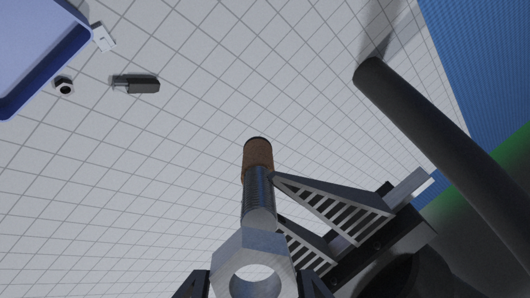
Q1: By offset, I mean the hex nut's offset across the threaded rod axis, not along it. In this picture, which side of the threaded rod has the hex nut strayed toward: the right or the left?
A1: It has strayed toward the left.
